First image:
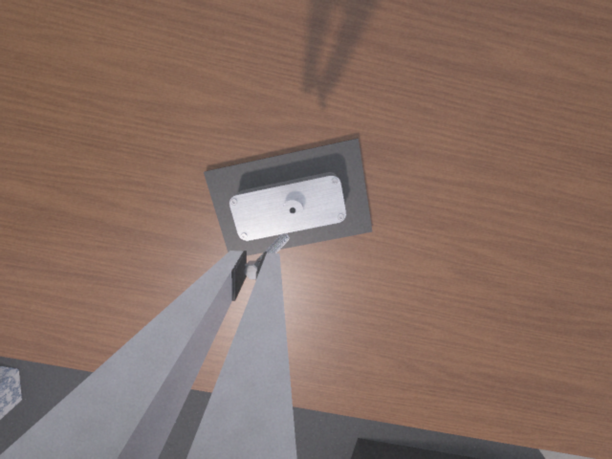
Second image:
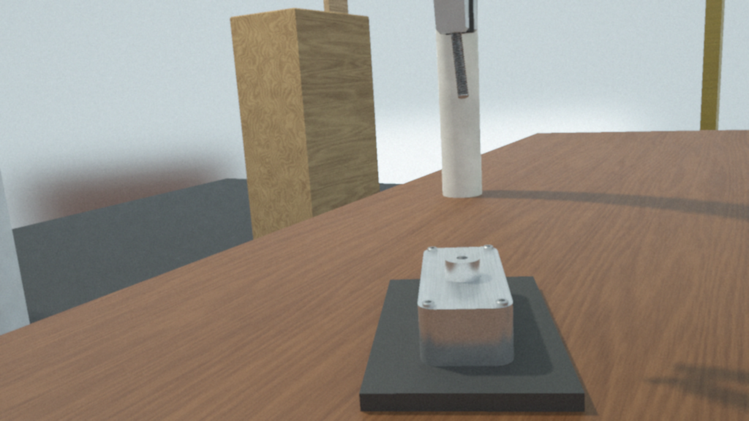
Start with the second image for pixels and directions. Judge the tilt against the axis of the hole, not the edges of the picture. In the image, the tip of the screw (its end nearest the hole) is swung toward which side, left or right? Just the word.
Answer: right
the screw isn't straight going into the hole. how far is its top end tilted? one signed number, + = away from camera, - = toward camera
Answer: +21°
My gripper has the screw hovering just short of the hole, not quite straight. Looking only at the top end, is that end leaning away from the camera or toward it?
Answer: Away from the camera.
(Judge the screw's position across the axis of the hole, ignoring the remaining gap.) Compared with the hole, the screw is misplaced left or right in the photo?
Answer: Right
